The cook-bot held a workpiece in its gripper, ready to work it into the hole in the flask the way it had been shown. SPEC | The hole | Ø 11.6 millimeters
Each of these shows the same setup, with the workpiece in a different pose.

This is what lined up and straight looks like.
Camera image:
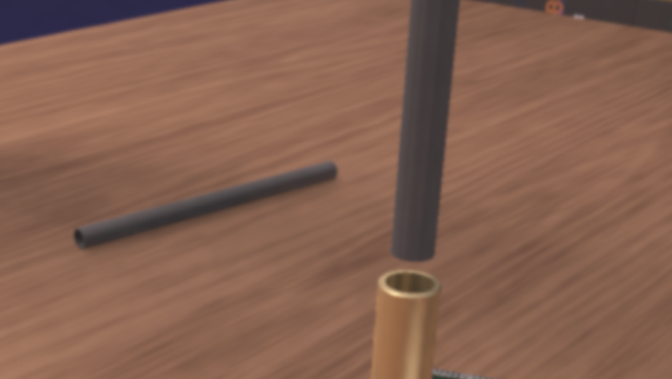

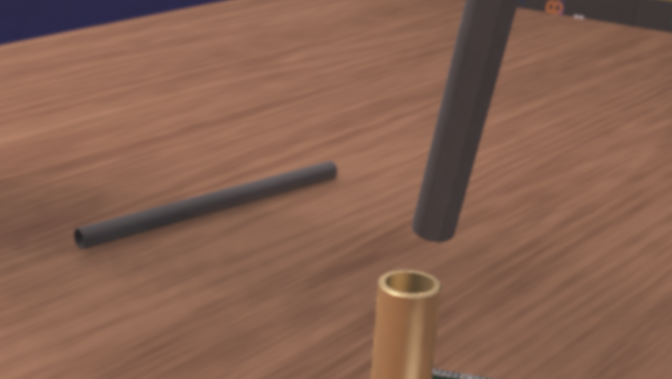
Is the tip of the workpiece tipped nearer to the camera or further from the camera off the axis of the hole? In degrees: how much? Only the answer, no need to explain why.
further, 14°
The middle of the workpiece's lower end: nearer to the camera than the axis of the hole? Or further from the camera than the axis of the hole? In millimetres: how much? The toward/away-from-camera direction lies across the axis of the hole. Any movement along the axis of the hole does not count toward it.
further, 3 mm
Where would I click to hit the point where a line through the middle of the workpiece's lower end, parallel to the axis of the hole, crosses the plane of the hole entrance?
(428, 278)

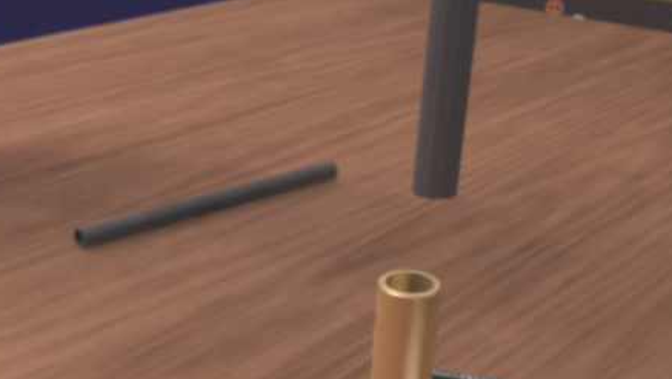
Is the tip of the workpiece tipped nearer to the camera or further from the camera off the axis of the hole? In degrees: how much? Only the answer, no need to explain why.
nearer, 1°
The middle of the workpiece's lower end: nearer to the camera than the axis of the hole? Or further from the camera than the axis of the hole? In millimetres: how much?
further, 1 mm
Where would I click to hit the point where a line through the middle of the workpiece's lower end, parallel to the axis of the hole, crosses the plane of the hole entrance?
(425, 282)

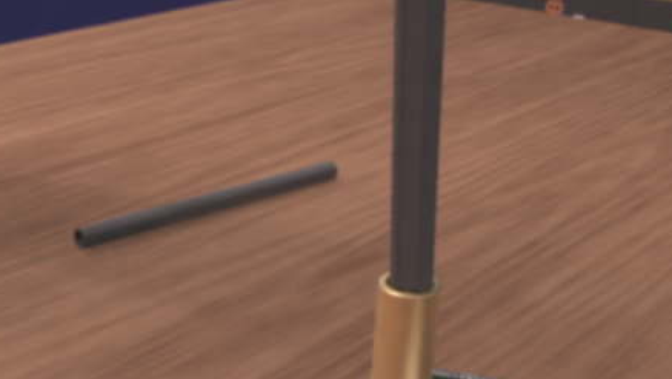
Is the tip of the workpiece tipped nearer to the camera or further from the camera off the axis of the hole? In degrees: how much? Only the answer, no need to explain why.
further, 10°
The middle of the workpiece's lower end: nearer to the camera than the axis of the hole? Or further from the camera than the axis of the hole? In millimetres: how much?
0 mm
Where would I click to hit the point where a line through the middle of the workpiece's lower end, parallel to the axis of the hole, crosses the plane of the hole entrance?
(410, 283)

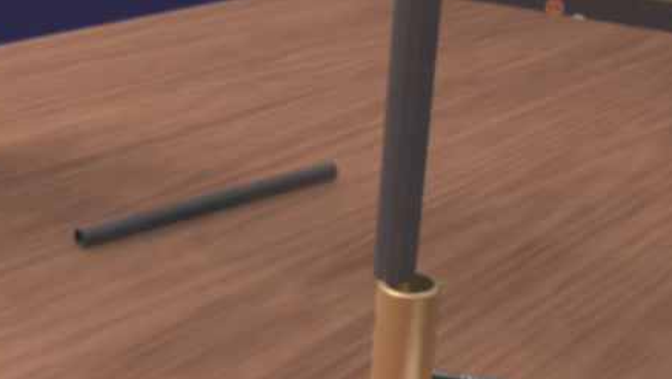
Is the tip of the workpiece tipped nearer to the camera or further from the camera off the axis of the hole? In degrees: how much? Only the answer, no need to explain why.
0°
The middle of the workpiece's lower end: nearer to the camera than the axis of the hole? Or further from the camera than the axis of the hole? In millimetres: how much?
further, 4 mm
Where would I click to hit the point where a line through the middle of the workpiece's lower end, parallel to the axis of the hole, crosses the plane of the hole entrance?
(394, 275)

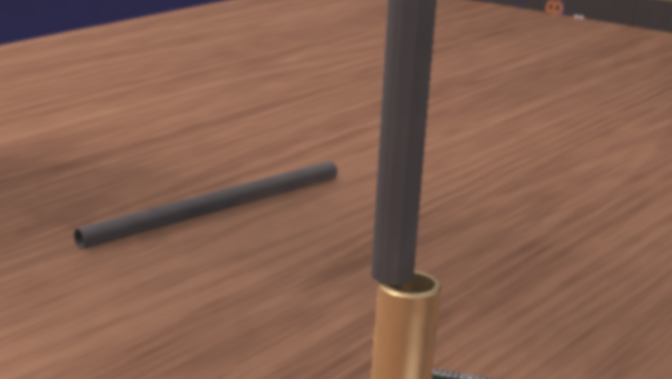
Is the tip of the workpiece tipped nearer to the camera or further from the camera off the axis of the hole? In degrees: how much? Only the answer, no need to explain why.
further, 2°
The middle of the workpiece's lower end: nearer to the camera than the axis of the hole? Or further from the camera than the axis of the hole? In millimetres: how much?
further, 2 mm
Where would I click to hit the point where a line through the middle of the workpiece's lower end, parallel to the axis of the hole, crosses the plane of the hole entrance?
(392, 277)

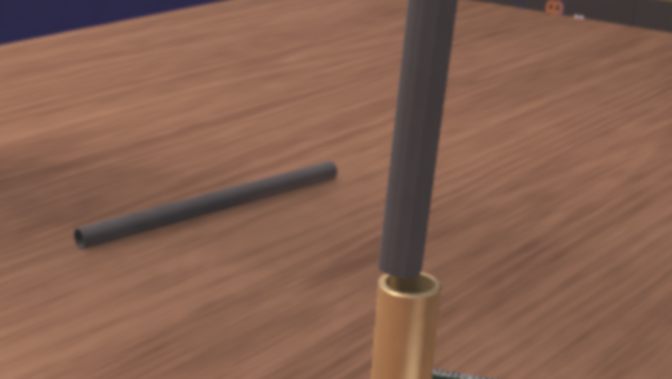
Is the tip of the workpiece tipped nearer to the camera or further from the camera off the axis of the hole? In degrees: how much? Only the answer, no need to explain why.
further, 1°
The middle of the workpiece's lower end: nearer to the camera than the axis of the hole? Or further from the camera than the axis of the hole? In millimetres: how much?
nearer, 1 mm
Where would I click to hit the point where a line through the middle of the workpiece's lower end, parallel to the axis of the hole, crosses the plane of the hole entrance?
(398, 284)

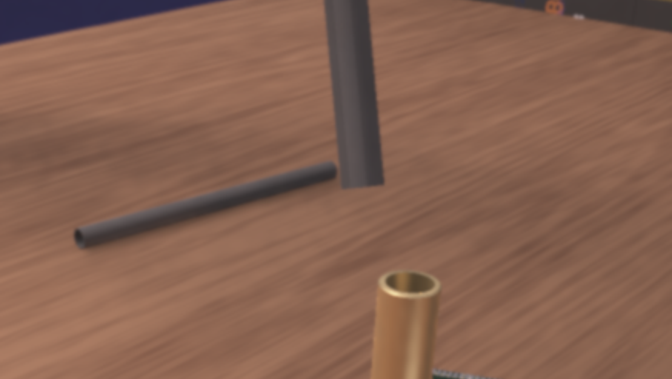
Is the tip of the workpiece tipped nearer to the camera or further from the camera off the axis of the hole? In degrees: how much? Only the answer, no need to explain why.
nearer, 19°
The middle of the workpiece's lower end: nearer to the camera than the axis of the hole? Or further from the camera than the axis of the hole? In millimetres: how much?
further, 6 mm
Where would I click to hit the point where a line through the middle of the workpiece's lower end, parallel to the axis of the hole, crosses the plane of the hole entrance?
(357, 268)
